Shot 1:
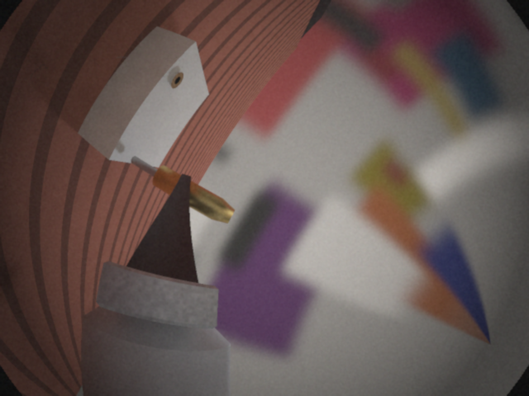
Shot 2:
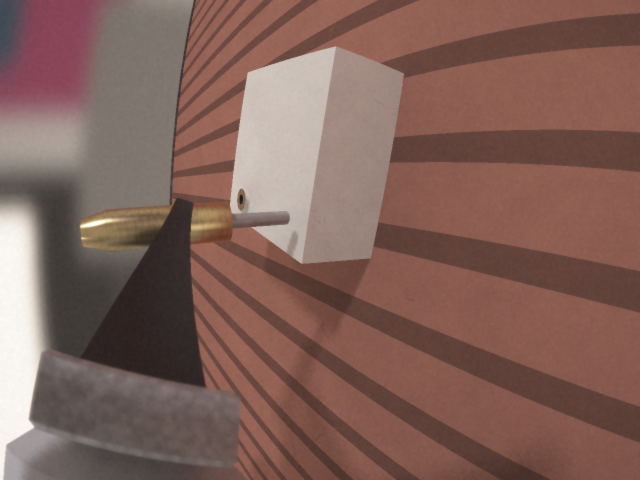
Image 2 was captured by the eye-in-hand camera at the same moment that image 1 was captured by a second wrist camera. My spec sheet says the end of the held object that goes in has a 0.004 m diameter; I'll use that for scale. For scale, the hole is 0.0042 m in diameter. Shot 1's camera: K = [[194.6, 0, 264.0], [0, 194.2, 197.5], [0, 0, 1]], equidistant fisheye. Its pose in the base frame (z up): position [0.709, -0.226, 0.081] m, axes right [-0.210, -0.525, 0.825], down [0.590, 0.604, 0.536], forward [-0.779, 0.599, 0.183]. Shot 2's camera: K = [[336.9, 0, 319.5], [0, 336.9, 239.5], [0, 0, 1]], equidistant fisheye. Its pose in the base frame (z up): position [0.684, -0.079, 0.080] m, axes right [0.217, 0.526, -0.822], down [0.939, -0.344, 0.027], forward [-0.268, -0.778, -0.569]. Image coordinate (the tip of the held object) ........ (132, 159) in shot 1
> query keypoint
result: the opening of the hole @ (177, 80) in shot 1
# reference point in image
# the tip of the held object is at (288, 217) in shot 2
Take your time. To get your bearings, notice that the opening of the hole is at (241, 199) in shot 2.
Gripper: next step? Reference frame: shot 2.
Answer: Tilt the held object's rear end 4° toward the top of the picture and 5° to the near side, pivoting on its tip. Move the held object 5.8 mm toward the top of the picture and 43.4 mm to the far side. Then guide it straight in.
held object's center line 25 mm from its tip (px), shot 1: (171, 182)
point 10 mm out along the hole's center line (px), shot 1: (192, 88)
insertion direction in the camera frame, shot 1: [-0.82, -0.54, -0.18]
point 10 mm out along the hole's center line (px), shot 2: (217, 198)
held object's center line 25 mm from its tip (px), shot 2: (202, 223)
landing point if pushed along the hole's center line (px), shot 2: (294, 217)
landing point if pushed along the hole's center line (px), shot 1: (129, 157)
